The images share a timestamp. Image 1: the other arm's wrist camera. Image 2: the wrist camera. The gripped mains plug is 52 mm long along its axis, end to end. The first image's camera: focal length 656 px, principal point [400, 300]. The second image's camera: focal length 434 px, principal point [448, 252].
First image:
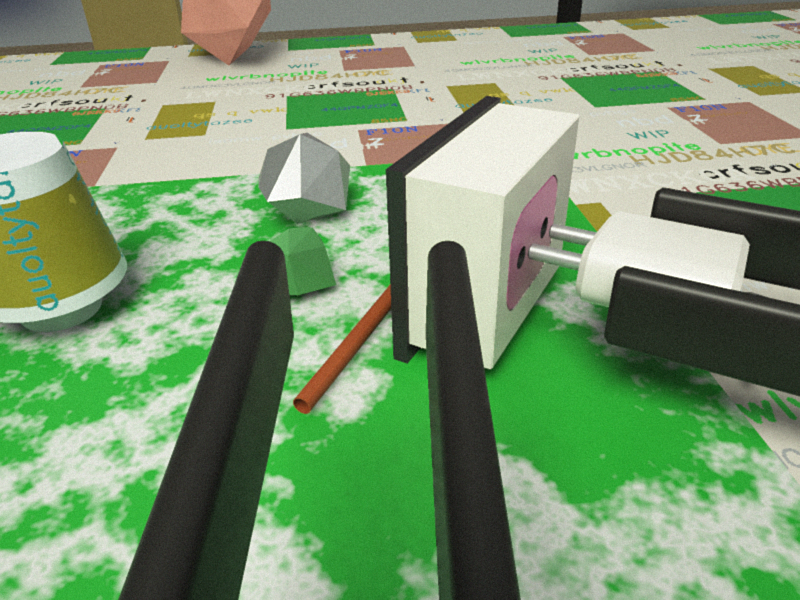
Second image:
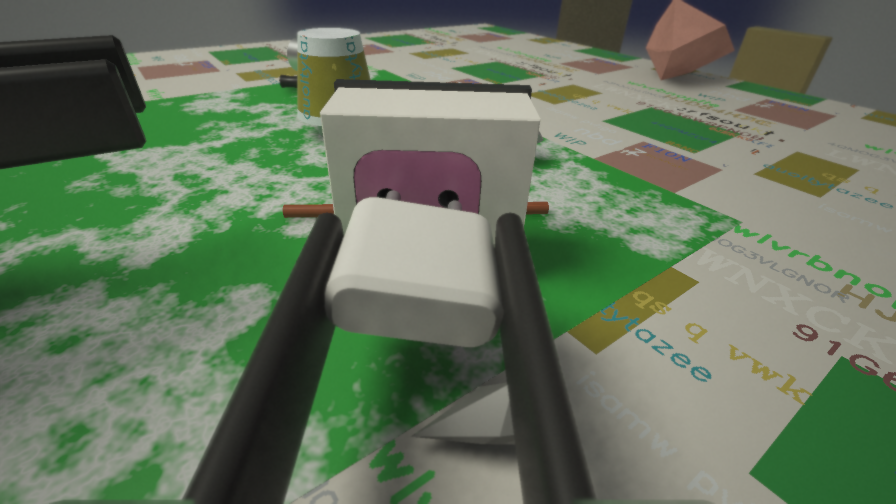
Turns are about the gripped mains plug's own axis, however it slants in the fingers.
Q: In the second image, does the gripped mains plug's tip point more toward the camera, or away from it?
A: away
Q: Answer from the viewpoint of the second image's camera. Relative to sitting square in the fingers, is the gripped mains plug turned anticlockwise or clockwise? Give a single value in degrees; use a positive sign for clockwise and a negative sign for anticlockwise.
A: 10.4
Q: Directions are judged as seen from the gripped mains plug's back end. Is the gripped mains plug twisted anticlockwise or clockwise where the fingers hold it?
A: clockwise
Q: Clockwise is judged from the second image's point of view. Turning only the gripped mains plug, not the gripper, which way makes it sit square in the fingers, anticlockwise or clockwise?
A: anticlockwise
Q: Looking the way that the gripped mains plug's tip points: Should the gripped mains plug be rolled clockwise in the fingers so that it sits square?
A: no
